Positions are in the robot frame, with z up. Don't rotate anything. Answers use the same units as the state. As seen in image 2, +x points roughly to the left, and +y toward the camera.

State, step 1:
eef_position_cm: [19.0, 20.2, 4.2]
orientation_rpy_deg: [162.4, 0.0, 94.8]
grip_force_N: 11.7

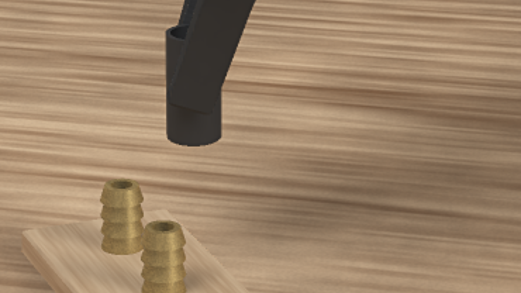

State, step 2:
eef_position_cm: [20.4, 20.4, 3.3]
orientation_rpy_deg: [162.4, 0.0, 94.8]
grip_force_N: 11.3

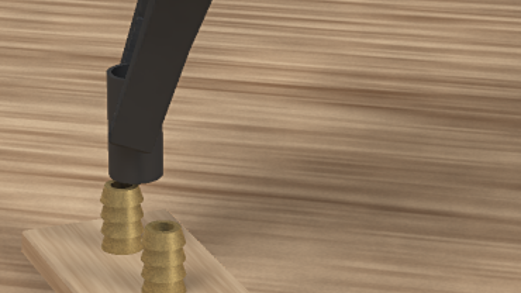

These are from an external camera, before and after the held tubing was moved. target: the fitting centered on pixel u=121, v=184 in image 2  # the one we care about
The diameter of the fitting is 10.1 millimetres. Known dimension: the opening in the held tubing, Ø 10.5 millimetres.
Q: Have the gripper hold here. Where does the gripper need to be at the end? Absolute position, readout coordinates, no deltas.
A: [20.4, 20.4, 3.3]
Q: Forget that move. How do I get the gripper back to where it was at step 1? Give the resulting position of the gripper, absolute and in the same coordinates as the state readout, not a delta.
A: [19.0, 20.2, 4.2]
